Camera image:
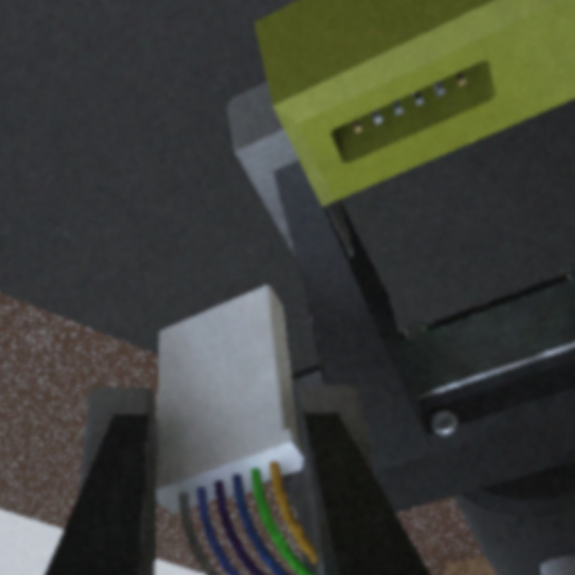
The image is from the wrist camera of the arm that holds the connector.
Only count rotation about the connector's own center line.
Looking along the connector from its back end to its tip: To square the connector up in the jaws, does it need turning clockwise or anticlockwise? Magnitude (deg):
Clockwise, 30°
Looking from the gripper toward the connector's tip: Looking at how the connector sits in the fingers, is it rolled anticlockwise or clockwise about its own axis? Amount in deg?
Anticlockwise, 30°
